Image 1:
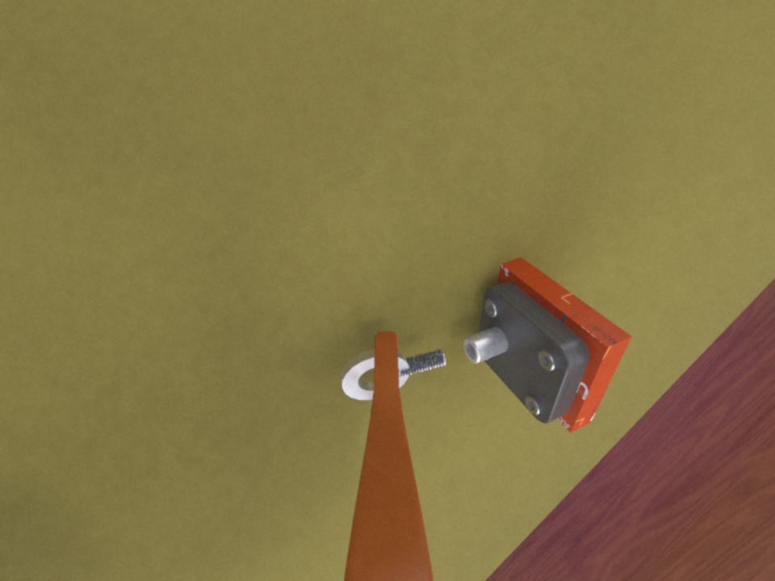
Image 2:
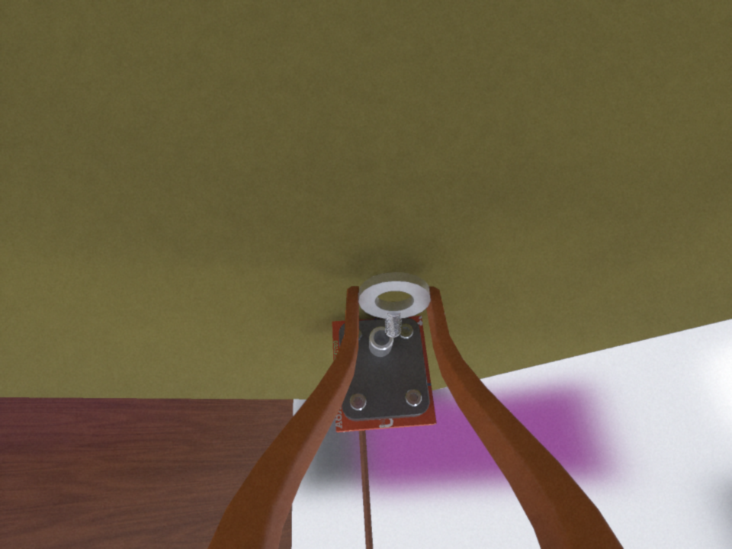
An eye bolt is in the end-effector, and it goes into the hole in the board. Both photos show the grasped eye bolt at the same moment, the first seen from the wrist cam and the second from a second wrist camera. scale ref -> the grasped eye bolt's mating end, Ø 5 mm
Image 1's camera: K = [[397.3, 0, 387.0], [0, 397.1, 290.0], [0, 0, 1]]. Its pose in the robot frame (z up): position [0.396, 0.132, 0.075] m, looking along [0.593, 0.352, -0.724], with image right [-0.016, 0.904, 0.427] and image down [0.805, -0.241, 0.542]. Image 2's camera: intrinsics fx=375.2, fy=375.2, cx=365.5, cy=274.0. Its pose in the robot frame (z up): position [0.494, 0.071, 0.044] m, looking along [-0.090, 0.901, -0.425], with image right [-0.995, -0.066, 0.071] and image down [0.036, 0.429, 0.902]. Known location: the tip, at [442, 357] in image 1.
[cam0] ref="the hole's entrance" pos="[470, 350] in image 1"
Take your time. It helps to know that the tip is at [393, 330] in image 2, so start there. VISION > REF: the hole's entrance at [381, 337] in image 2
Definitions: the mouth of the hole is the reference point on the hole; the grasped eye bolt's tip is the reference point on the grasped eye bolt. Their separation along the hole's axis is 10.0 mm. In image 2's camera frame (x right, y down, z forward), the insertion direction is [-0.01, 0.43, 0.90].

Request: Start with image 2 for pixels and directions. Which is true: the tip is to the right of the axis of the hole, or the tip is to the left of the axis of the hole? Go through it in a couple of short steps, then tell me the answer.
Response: Tip at [393, 330], hole at [381, 337]
Gap along the axis ≈ 10.0 mm
Pushed straight in, it lands at [390, 339]
Its miss has a component of 9.2 px to the right
Scale that way ≈ 3.05 px/mm
Offset = 9.2 / 3.05 = 3.0 mm
So: right
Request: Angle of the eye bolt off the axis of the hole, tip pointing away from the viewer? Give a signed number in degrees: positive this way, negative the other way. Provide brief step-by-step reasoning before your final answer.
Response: Tip at [393, 330]
20 mm back along its center line: [394, 295]
If it were straight, that would be at [398, 307]
The difference has a component of 11.5 px away from the viewer
At about 3.59 px/mm, that's 11.5 / 3.59 = 3.2 mm
Its back end leans asin(3.2 / 20) = 9° that way, so its tip points toward the viewer
So: -9
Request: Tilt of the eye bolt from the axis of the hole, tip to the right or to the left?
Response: right
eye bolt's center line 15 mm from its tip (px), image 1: [390, 370]
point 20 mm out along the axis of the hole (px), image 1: [409, 375]
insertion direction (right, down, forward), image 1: [0.90, -0.28, 0.32]
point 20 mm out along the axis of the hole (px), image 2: [385, 318]
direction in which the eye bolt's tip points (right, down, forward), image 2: [0.04, 0.58, 0.81]
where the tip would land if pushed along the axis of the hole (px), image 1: [472, 345]
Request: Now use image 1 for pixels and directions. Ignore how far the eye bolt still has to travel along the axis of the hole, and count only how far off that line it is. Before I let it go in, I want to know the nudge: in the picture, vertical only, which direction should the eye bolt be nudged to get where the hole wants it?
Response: Down
